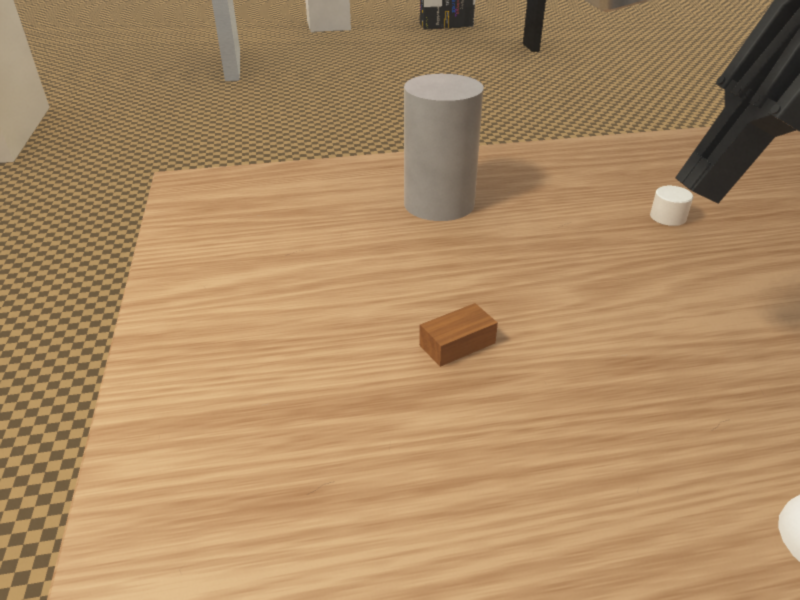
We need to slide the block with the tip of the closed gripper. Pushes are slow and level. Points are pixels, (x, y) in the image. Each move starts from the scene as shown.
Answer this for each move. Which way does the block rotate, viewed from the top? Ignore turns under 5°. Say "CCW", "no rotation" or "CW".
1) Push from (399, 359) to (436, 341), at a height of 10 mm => no rotation
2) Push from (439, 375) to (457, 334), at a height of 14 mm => CW
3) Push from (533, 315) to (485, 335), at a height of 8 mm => CW
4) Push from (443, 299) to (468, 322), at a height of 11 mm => CW
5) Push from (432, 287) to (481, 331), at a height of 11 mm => CW
